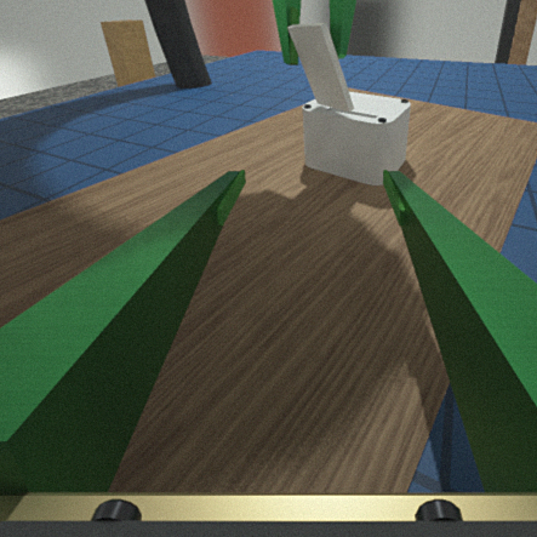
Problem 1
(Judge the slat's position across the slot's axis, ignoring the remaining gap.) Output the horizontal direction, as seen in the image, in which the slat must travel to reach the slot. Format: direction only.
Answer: right
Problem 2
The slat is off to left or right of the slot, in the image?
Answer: Left
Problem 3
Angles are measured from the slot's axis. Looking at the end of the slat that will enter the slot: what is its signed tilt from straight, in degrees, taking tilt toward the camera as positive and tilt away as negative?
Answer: -9°
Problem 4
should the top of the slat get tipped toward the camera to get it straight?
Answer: no
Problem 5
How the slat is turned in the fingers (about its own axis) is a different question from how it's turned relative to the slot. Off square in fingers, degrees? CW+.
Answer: +21°
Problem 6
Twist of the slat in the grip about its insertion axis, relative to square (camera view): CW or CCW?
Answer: CW
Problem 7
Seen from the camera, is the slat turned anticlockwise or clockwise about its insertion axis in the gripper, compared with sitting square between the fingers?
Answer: Clockwise
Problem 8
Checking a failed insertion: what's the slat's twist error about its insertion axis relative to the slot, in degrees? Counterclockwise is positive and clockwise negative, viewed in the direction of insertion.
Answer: -21°
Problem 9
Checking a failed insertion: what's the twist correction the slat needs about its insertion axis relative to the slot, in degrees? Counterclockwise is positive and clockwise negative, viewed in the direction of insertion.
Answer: 21°
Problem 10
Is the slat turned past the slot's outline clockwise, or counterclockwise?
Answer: clockwise
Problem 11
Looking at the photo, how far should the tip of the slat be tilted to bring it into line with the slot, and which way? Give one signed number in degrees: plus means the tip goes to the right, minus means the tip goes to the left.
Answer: -18°
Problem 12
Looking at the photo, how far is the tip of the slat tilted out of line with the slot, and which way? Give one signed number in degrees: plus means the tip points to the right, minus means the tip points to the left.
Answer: 18°
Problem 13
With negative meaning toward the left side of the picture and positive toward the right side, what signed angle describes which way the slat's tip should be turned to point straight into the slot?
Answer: -18°
